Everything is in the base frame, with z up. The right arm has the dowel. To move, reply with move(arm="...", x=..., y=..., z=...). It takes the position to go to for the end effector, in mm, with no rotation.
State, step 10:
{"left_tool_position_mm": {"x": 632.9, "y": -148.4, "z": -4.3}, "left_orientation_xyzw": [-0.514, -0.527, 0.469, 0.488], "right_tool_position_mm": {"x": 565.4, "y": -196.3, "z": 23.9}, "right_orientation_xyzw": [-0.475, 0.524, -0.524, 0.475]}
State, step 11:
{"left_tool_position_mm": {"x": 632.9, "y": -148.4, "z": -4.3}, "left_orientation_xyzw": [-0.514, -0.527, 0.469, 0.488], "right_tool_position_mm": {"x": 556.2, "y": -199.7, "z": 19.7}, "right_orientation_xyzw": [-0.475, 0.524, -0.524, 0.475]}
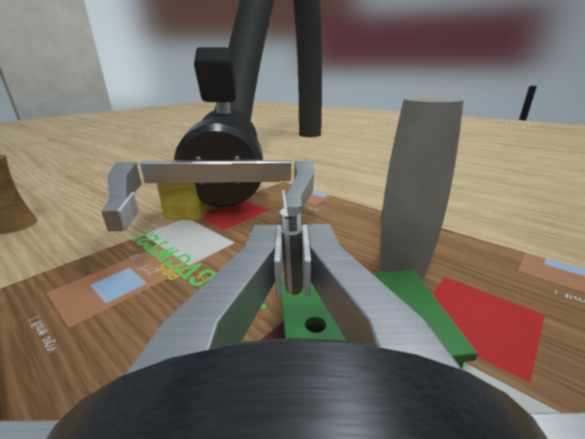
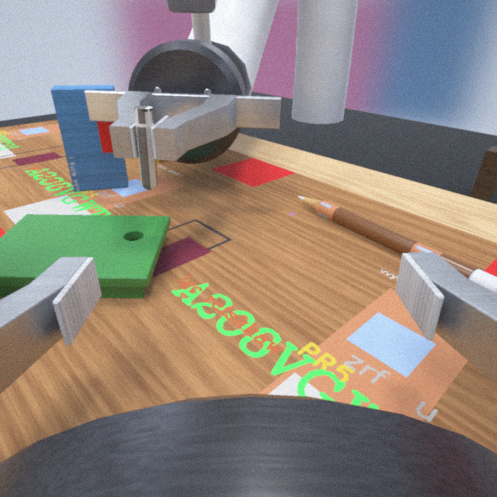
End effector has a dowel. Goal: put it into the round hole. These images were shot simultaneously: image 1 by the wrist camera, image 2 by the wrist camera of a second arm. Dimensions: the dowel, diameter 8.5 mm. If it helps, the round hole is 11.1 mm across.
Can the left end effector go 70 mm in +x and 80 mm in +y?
move(arm="left", x=702.9, y=-68.4, z=-4.3)
